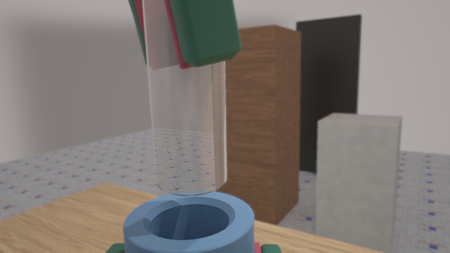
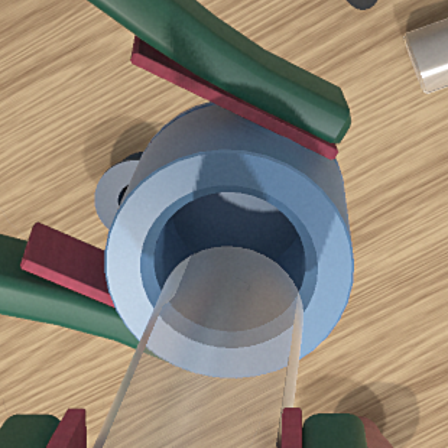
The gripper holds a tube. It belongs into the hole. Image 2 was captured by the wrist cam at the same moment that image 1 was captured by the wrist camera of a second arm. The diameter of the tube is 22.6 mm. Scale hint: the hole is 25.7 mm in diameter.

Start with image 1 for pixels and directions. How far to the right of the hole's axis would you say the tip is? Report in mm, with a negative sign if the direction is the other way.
1
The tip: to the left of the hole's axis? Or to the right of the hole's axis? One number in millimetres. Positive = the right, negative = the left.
1
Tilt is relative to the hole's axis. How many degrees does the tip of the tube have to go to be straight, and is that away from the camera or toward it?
4°, toward the camera
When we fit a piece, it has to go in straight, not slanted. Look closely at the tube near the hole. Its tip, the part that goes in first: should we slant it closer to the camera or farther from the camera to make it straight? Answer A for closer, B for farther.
A
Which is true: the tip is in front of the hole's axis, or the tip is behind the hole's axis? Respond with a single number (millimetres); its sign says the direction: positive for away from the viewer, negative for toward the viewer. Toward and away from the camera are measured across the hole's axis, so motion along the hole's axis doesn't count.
2
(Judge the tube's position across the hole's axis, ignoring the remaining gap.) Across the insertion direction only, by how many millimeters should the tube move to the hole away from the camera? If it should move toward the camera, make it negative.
-2 mm
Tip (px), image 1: (191, 181)
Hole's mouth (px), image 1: (189, 215)
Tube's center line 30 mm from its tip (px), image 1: (187, 89)
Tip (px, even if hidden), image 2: (231, 310)
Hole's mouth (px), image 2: (228, 268)
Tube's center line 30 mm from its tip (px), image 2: (200, 426)
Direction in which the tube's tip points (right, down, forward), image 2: [0.09, -0.23, 0.97]
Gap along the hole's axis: 11 mm
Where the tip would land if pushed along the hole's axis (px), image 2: (236, 278)
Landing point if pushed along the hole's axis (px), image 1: (193, 212)
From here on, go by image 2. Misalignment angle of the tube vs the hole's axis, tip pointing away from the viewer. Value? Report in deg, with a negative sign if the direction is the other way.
1
